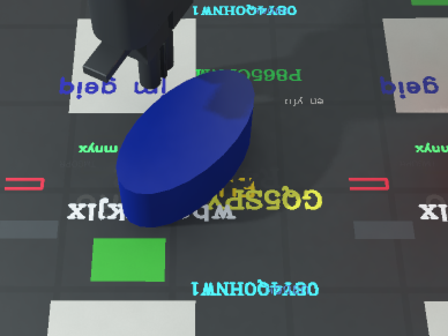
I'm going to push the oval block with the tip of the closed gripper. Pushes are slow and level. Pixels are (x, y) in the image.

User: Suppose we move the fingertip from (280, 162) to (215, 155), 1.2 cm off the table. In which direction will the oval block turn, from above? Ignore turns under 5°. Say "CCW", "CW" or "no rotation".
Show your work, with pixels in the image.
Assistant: In the image, it goes mostly left.
The center of mass is at (187, 147). Projected to the push's height, it's at (187, 153).
The push's line passes through the center of mass.
Pushing left, through the center of mass, slides it with almost no turn.
Answer: no rotation
